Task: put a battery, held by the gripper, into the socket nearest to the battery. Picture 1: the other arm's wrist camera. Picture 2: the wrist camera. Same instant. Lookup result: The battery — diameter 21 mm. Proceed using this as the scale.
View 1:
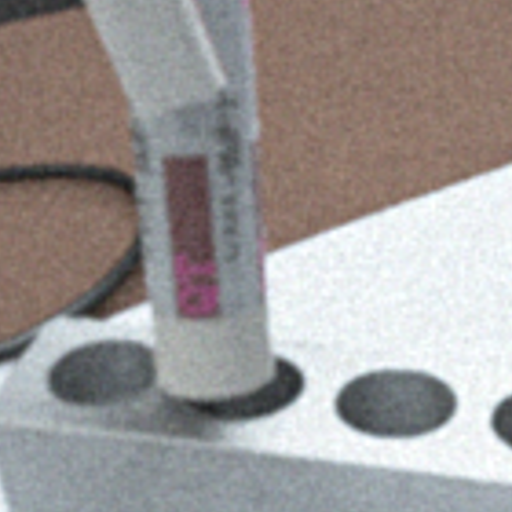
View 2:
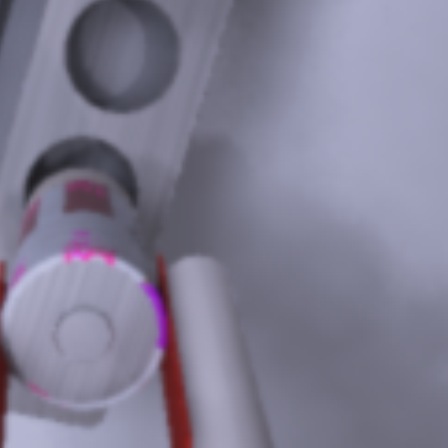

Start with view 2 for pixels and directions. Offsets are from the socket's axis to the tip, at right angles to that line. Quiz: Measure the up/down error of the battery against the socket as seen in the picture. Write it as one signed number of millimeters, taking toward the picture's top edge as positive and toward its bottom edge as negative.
-5.1 mm

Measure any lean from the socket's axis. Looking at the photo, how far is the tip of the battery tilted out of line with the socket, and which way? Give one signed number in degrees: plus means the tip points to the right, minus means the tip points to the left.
11°

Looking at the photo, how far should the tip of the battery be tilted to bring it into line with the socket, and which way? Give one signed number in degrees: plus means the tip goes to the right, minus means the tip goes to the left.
-11°
